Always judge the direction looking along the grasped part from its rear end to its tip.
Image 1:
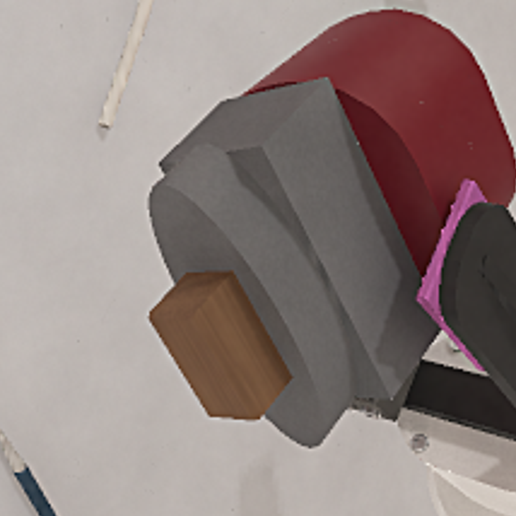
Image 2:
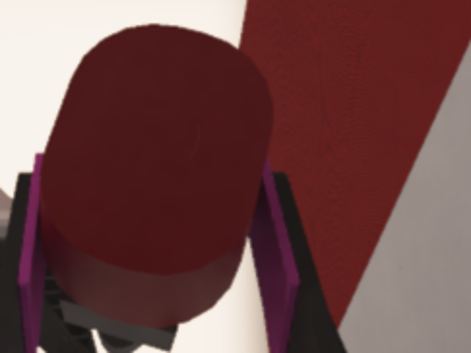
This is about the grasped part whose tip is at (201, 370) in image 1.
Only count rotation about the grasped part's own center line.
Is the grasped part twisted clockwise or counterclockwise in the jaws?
clockwise
